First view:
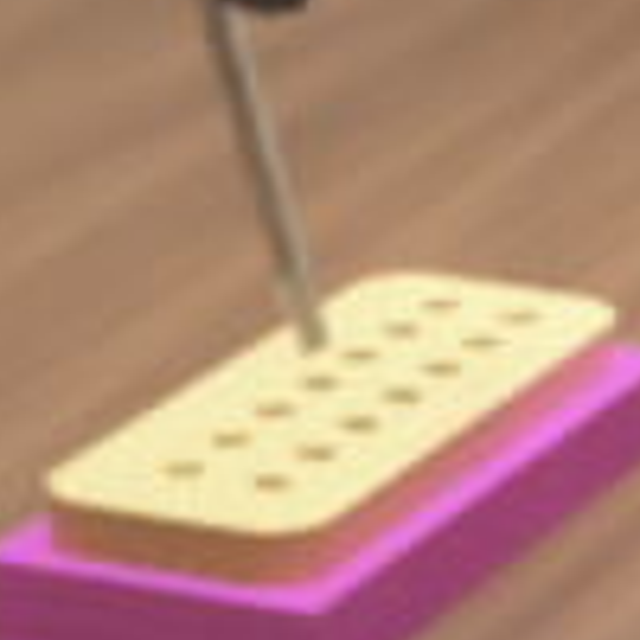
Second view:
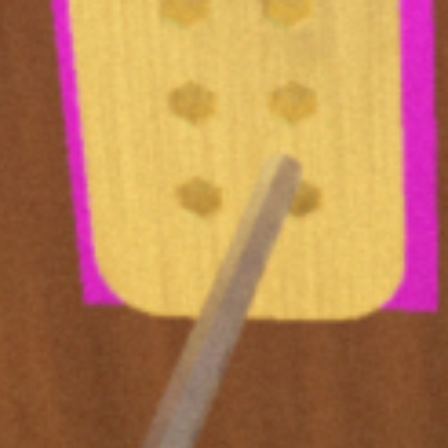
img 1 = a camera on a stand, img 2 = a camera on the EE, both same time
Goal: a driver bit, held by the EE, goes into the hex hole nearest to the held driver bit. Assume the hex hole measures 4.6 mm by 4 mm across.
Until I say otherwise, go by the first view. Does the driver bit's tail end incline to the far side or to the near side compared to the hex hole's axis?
near side
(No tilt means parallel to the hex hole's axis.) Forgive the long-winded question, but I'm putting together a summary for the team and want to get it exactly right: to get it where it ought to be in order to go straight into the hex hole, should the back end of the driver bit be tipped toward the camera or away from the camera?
Away
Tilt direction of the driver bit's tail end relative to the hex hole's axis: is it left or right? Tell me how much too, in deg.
16° left
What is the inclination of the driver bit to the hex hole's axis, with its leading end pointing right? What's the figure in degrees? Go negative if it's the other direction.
16
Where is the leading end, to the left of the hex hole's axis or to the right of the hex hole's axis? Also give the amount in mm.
0.0 mm
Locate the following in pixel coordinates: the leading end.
[315, 351]
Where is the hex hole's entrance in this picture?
[314, 452]
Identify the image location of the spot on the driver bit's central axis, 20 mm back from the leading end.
[265, 177]
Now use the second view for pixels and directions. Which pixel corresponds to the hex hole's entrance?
[293, 105]
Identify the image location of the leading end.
[285, 166]
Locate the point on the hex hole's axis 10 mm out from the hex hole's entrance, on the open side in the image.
[286, 159]
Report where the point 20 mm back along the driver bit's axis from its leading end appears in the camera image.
[218, 325]
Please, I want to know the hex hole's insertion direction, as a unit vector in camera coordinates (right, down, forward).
[0.14, -0.37, 0.92]
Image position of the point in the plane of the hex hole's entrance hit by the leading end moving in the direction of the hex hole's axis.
[292, 105]
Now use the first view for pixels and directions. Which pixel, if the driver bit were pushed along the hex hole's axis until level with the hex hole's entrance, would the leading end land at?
[314, 452]
